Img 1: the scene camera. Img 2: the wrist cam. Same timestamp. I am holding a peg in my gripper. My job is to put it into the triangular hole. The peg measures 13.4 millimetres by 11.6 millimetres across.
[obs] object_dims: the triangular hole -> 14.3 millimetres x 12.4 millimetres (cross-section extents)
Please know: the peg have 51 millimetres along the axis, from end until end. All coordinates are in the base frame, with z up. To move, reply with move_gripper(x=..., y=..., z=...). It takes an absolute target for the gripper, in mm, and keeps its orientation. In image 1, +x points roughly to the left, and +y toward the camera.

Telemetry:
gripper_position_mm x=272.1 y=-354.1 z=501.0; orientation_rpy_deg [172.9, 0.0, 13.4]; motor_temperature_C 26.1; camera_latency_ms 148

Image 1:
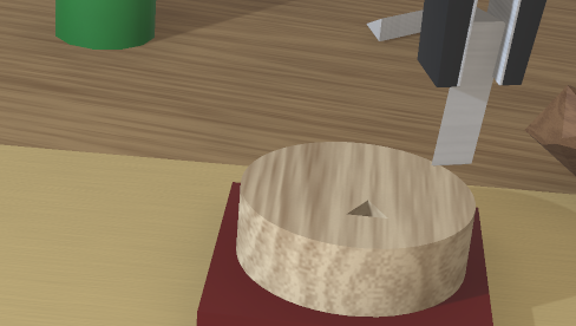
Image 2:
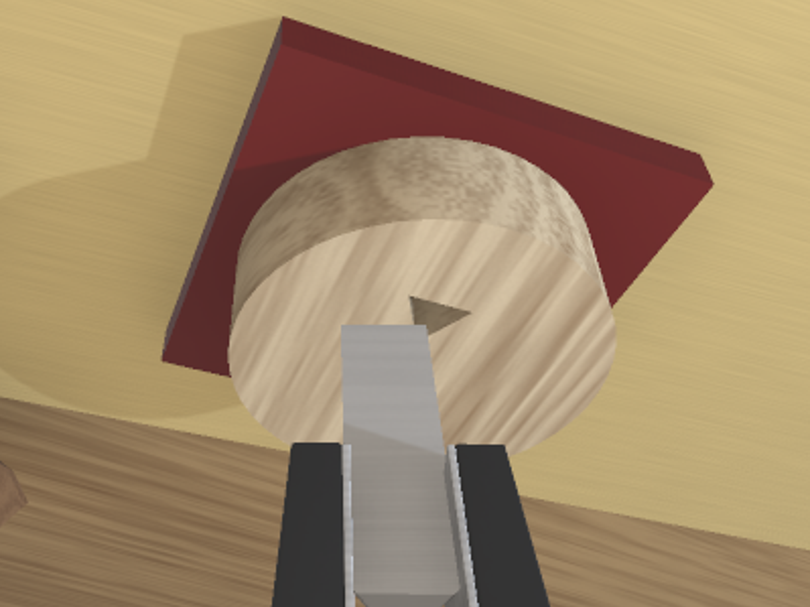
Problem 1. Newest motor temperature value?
26.1 C
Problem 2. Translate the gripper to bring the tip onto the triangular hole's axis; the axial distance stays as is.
move_gripper(x=291.6, y=-378.9, z=501.0)
